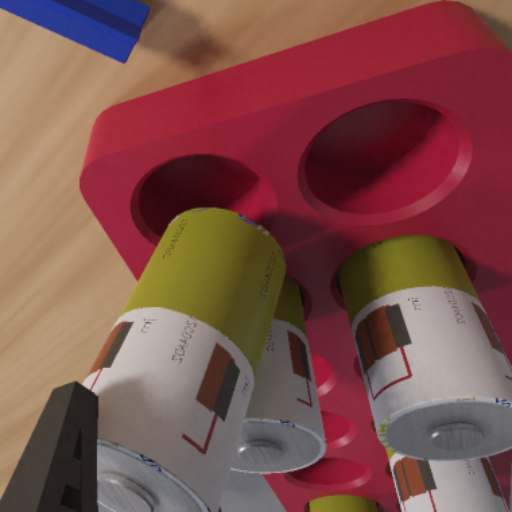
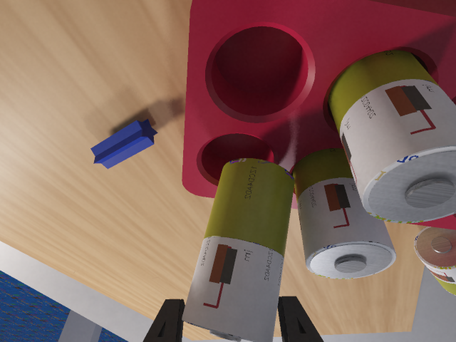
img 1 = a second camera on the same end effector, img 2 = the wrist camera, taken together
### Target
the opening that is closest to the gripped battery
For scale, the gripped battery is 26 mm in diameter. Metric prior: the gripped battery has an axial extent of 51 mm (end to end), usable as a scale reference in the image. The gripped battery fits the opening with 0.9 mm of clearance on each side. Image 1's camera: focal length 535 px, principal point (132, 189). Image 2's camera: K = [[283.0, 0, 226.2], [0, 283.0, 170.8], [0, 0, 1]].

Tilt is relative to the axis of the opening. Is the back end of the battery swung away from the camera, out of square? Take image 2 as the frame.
Yes

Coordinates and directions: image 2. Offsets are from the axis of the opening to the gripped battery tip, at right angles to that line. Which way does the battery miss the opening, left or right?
right

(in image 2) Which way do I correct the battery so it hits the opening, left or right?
left

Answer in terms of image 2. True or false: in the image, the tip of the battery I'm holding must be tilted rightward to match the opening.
False

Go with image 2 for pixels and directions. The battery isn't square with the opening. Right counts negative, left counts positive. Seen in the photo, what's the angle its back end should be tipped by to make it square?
-11°

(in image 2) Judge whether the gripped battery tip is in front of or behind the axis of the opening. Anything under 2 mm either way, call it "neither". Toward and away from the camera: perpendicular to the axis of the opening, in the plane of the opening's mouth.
neither

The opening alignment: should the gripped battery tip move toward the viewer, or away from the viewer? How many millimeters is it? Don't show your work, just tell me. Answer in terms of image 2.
away, 0.5 mm
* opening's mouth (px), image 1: (202, 210)
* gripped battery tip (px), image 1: (223, 254)
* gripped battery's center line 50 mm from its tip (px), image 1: (127, 489)
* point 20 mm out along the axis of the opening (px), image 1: (203, 286)
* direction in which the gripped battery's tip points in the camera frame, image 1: [0.40, -0.60, 0.69]
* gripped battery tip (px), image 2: (258, 176)
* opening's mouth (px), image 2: (237, 164)
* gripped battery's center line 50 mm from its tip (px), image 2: (225, 332)
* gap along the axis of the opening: 6.6 mm
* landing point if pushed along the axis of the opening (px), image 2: (257, 163)
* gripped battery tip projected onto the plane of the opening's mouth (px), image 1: (222, 231)
